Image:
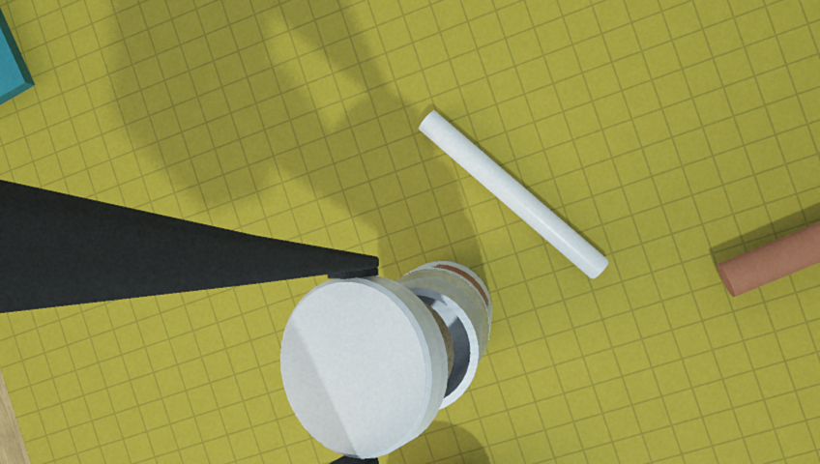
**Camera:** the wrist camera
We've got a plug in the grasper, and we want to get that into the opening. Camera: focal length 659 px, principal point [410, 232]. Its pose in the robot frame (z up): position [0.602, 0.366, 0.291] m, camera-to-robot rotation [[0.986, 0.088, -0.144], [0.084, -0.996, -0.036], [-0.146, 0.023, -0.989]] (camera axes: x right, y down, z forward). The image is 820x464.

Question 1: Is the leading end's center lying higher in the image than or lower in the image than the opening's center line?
higher

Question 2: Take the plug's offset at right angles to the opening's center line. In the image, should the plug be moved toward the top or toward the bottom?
Bottom
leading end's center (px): [405, 349]
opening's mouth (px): [414, 350]

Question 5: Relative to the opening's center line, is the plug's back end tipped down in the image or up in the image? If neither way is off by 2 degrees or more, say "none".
none
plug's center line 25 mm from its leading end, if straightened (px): [389, 371]

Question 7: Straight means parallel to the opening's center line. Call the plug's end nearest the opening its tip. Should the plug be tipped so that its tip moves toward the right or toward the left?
Its tip should move toward the left.

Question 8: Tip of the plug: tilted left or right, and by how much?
Right by 20°
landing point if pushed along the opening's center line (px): [408, 345]
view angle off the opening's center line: 14 degrees

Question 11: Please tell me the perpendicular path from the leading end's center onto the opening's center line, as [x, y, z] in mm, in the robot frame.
[1.7, -1.1, 0.0]

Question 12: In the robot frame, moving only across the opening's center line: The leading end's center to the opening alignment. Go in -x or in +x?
+x

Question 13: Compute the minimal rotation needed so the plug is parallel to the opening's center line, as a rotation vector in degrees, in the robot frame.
[0, 20, 0]
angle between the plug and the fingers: 0 degrees
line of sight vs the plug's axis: 30 degrees
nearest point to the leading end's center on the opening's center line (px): [412, 354]

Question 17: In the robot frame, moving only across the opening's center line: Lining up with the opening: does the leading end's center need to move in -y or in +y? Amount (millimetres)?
-y, 1.1 mm
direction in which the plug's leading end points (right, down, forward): [0.48, 0.00, 0.88]
